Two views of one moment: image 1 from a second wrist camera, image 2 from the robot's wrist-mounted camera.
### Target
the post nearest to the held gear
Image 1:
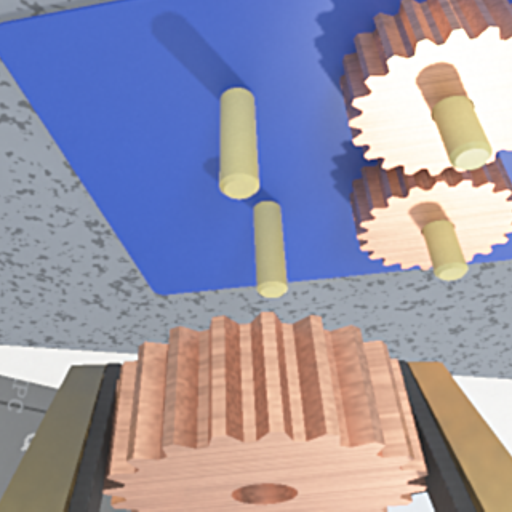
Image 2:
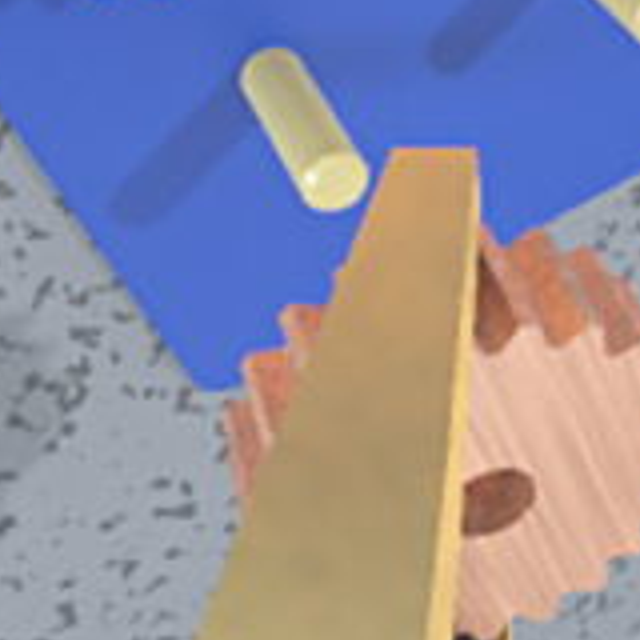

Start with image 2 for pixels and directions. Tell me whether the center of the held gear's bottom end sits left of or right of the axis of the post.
Left

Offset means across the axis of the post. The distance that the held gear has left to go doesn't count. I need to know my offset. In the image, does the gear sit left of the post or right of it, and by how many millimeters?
Left of it, 1 mm

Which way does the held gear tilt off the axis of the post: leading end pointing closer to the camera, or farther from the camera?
Farther

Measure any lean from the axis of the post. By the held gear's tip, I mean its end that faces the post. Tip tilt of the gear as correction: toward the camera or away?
As correction, the tip should be tilted 2° toward the camera.

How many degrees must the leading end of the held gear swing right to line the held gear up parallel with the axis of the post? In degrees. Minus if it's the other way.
-5

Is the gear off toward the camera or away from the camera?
toward the camera

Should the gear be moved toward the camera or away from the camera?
away from the camera
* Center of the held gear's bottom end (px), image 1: (258,386)
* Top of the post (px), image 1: (239,189)
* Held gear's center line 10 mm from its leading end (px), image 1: (262,457)
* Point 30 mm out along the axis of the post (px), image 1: (242,330)
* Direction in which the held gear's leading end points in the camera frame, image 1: [-0.01, -0.65, 0.76]
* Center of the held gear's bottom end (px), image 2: (445,397)
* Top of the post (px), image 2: (338,187)
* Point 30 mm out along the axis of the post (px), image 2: (431,343)
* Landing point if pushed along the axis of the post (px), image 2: (318,178)
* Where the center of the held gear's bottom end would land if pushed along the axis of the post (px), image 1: (249,183)

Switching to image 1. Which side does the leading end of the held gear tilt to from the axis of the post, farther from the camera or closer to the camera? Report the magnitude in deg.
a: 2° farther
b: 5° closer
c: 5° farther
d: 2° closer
c

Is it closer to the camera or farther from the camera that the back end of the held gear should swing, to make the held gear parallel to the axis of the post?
Farther
